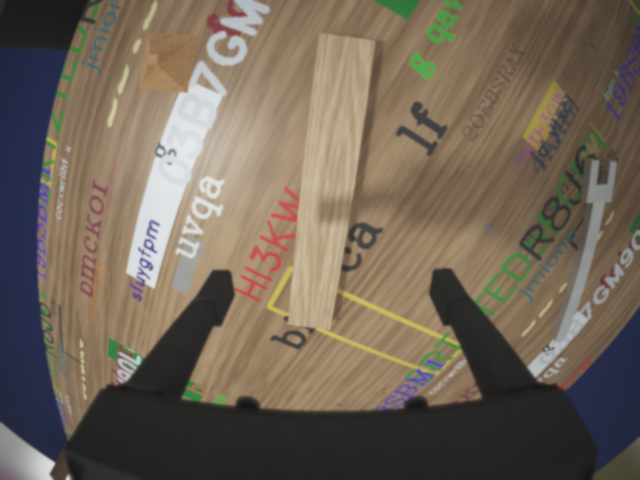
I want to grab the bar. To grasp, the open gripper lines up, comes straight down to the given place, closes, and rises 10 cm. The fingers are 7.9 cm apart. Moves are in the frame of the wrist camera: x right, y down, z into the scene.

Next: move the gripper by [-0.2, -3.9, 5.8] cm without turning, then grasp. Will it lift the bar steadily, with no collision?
No

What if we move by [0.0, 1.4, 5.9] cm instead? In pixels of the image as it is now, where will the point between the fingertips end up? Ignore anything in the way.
[328, 293]

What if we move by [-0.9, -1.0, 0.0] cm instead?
[307, 257]

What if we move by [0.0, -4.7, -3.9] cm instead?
[337, 132]

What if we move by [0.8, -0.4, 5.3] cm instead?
[343, 263]

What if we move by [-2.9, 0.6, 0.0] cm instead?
[259, 297]

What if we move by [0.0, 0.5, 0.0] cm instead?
[332, 296]

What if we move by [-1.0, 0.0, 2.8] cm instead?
[308, 276]

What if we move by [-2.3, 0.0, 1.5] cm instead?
[279, 279]
